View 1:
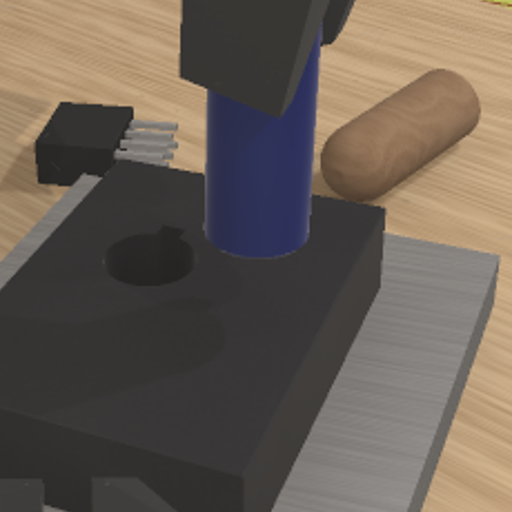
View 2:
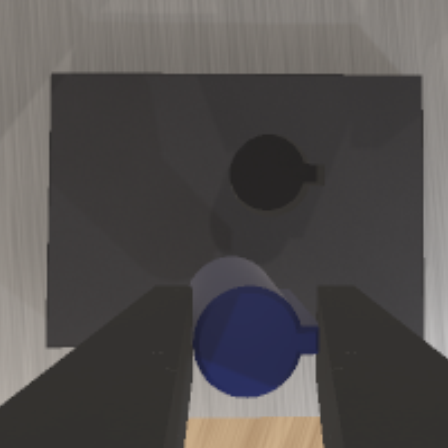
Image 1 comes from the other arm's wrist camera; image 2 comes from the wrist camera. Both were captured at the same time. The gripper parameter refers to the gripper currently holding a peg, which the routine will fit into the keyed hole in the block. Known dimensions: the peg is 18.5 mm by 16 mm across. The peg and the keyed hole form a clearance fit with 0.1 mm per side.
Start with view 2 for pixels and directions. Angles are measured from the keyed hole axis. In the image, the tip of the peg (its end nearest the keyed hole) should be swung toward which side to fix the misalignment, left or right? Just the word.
right
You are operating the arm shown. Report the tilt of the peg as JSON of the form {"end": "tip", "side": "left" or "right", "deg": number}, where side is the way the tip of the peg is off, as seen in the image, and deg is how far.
{"end": "tip", "side": "left", "deg": 4}
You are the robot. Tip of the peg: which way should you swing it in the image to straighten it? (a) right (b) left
a
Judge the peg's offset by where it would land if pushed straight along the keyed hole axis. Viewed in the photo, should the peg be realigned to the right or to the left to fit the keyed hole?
Right
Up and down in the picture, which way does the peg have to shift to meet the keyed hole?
Up
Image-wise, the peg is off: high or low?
Low
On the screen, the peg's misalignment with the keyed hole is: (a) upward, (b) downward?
(b) downward
